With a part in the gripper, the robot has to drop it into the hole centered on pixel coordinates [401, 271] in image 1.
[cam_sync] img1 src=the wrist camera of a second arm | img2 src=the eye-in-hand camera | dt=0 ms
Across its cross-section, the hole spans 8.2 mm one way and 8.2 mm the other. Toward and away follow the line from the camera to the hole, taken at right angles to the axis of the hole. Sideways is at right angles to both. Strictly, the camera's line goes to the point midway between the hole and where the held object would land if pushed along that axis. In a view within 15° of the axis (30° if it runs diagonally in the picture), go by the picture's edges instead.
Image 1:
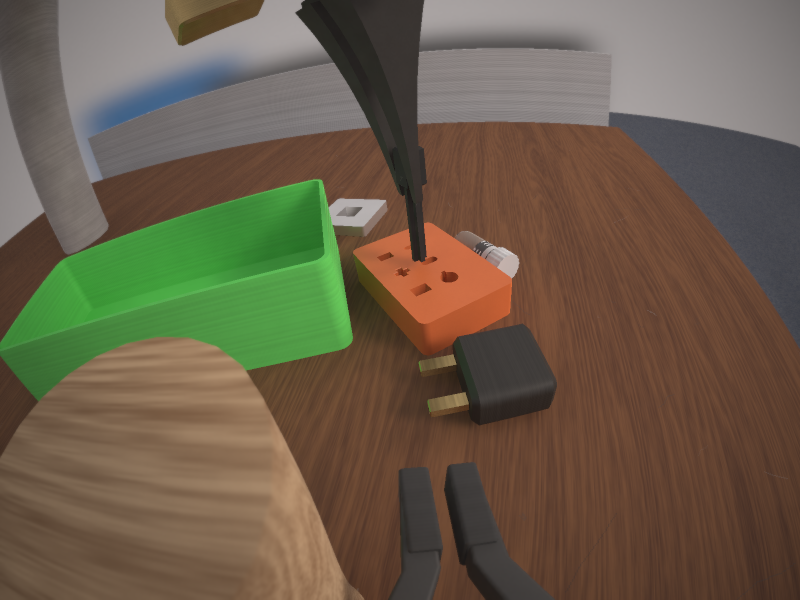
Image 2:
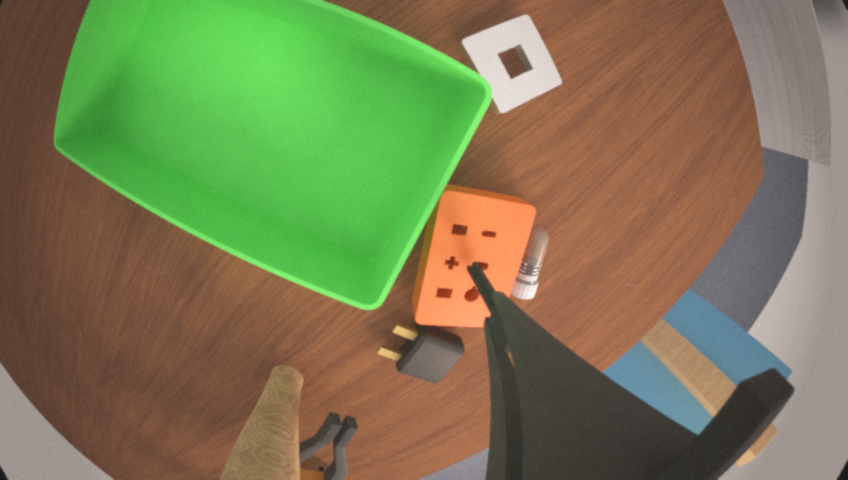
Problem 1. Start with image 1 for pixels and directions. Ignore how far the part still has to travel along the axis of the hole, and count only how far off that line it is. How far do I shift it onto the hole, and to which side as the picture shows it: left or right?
10.4 mm to the left

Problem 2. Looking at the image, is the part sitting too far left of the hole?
No

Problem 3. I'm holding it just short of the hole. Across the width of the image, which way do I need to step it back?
To the left.

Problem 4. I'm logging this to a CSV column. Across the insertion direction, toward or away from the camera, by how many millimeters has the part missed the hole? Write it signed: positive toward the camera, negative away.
-5.4
